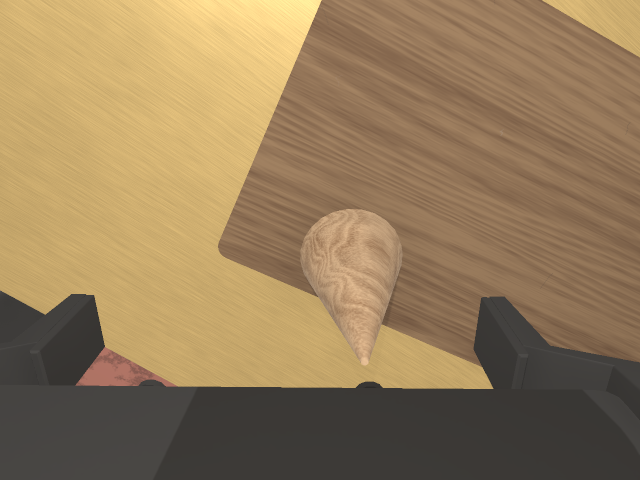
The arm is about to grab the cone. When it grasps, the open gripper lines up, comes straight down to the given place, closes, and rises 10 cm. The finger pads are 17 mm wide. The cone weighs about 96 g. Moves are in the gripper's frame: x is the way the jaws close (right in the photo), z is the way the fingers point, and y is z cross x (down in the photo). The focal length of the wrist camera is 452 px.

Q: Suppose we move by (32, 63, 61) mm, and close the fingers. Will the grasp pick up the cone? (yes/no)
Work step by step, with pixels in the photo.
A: Open fingertips: (259, 368) and (487, 370)
Their height above the table: 120 mm
Way in: clear.
Between the pads: nothing. They close 3 mm short of it.
Answer: no
